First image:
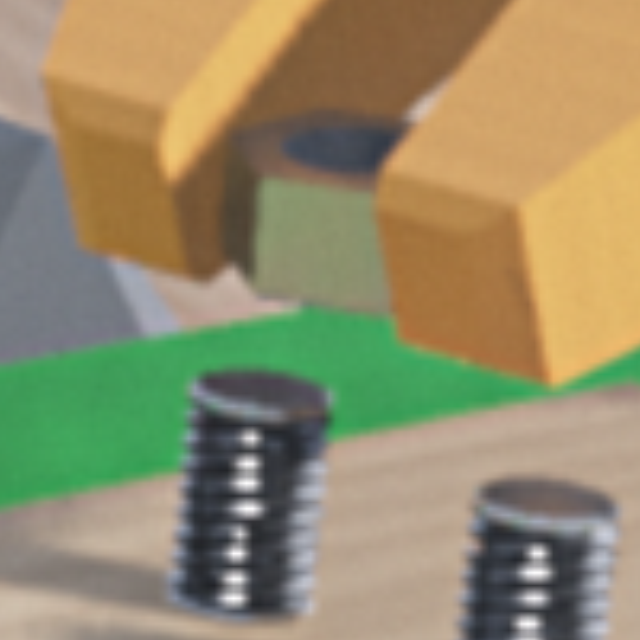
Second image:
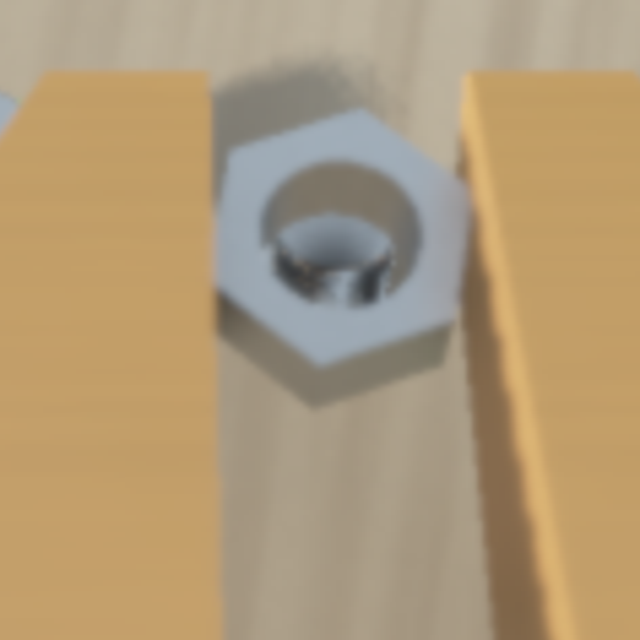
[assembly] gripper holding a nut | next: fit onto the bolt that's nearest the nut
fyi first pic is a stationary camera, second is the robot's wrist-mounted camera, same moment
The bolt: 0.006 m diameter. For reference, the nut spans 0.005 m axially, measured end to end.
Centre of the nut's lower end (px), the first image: [351, 274]
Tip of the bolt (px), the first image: [262, 388]
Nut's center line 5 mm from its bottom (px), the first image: [360, 154]
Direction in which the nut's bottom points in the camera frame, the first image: [-0.04, 0.89, 0.46]
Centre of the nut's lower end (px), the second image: [333, 285]
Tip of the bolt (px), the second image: [333, 206]
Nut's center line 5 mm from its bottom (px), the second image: [340, 234]
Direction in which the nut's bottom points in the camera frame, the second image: [0.00, 0.46, 0.89]
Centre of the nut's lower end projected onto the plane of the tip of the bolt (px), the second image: [328, 317]
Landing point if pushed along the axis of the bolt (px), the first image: [340, 368]

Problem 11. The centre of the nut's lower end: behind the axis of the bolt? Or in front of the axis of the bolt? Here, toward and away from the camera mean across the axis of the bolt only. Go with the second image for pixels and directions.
In front

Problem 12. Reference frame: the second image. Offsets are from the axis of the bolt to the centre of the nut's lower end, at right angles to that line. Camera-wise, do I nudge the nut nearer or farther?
farther

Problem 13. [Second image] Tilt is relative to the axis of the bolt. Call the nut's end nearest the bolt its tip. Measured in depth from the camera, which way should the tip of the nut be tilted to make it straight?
Away from the camera

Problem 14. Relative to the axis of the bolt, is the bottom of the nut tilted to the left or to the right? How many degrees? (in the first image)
2 degrees right

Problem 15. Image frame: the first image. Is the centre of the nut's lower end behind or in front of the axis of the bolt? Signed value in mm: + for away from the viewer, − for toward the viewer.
4.0

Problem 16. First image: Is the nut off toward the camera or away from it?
away
